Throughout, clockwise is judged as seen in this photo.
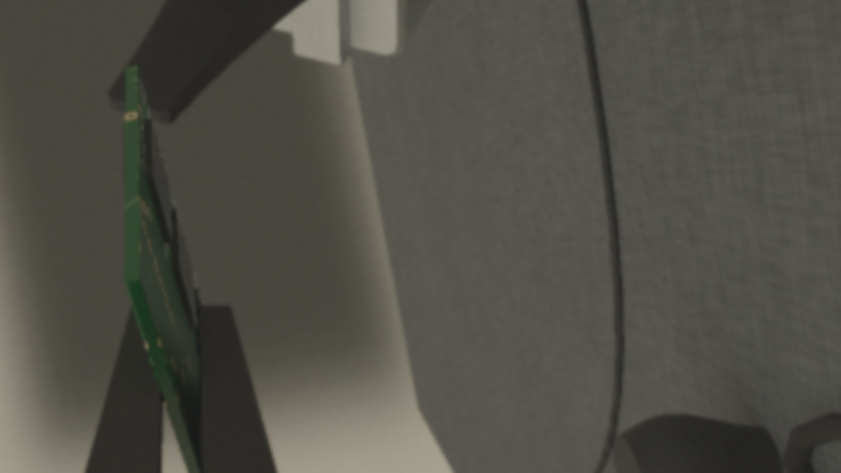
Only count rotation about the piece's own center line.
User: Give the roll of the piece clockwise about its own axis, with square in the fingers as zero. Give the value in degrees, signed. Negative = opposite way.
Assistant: -13.1
